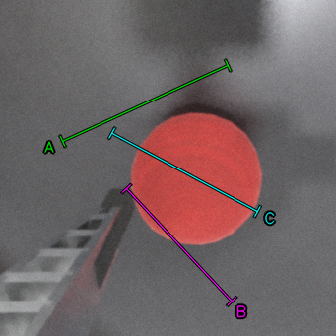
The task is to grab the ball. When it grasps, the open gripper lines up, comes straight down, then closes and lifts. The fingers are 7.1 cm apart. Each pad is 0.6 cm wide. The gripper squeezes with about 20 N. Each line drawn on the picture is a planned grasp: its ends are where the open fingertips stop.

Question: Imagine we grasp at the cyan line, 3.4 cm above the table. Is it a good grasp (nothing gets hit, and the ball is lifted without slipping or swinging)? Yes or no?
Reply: Yes
